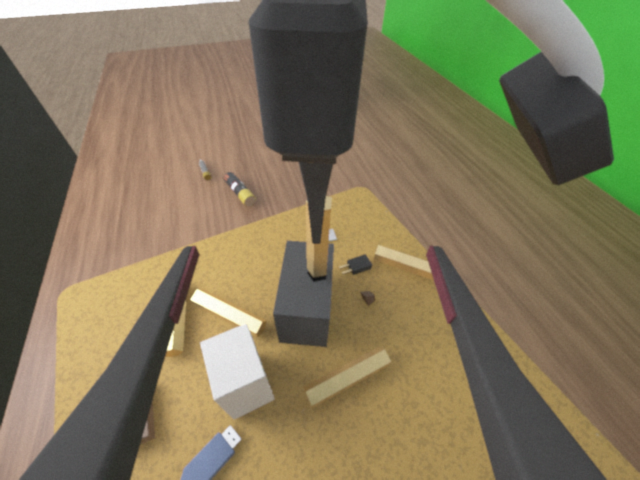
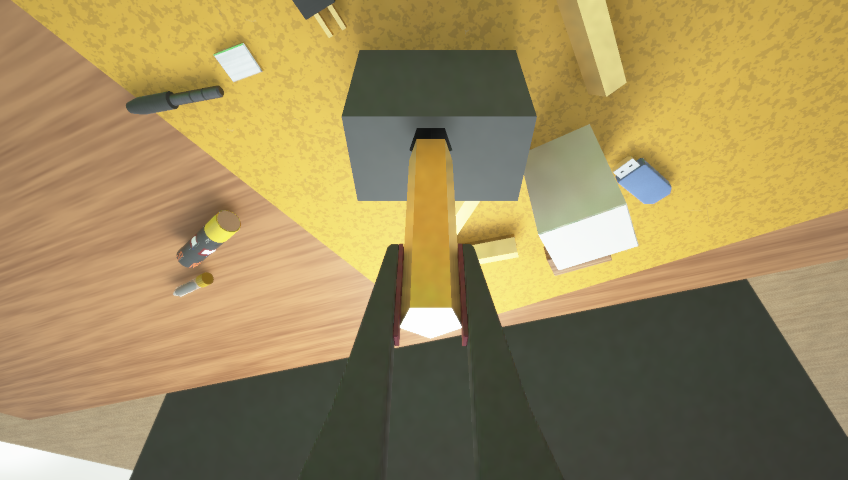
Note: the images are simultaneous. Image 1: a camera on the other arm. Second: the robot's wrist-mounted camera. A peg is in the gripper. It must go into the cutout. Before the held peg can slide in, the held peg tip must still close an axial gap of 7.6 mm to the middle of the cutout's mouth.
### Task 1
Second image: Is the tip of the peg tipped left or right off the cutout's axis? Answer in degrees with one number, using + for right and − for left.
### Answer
0
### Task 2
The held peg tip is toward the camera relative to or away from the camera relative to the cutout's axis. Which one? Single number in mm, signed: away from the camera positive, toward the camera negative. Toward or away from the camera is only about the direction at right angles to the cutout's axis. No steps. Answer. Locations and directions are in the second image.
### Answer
0
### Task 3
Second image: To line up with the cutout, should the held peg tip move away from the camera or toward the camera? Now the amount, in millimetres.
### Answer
0 mm
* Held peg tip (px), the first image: (317, 268)
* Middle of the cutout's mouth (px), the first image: (317, 273)
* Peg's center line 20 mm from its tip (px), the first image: (318, 255)
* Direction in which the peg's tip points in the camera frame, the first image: [-0.01, 0.63, 0.77]
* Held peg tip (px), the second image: (430, 154)
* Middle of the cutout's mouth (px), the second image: (430, 144)
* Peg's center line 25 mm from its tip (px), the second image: (430, 194)
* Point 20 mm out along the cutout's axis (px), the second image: (430, 173)
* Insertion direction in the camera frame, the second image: [0.00, -0.76, 0.65]
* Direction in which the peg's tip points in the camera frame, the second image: [0.00, -0.76, 0.65]
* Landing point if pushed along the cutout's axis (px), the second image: (430, 144)
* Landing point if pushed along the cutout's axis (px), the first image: (317, 273)
